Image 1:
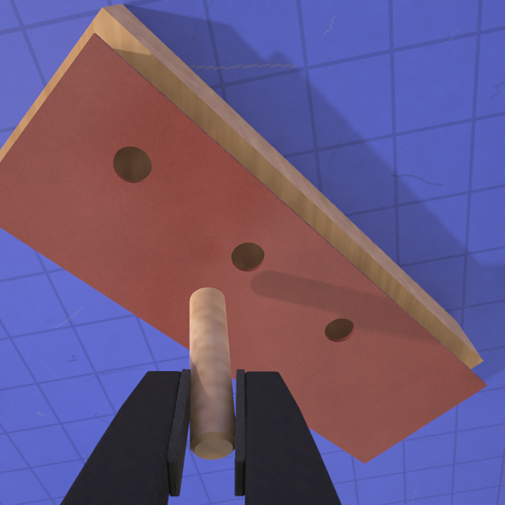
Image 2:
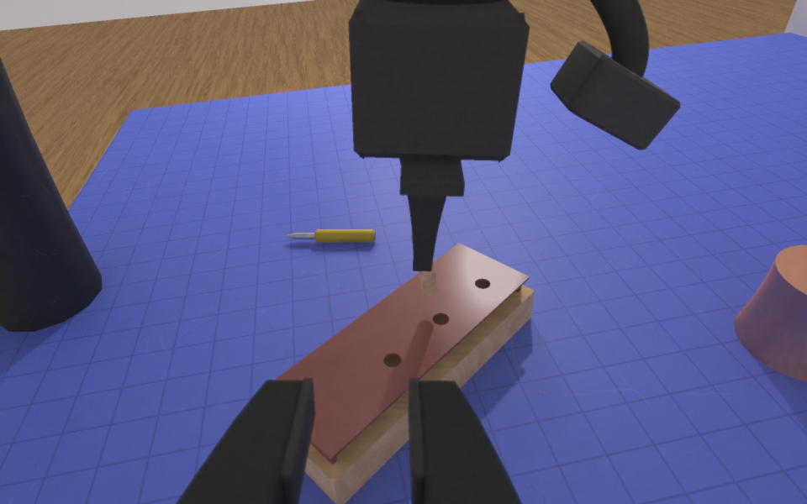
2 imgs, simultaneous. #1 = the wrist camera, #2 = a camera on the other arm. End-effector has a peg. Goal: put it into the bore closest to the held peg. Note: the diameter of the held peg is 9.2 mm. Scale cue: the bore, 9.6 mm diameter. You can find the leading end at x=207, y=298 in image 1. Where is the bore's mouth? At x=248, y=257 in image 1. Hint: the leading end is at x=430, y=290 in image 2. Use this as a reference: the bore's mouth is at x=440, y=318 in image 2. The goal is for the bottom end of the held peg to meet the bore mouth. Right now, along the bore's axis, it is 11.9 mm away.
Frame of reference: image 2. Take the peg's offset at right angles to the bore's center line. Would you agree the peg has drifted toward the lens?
No
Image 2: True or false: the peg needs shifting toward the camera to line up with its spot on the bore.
True
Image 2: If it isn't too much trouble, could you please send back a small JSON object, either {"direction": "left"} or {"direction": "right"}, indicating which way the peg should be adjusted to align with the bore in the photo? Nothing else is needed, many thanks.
{"direction": "right"}
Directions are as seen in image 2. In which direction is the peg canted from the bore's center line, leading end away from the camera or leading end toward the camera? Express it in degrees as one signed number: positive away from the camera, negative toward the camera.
3
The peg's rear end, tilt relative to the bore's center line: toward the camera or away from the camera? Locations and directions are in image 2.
toward
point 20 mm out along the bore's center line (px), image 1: x=251, y=298
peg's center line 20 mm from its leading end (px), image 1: x=209, y=357
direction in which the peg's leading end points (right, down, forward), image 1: [-0.11, -0.60, 0.79]
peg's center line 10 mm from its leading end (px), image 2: x=428, y=278
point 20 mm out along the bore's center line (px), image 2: x=440, y=293
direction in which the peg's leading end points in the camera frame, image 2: [0.17, 0.75, 0.64]
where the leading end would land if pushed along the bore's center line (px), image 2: x=430, y=305
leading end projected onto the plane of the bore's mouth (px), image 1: x=208, y=273
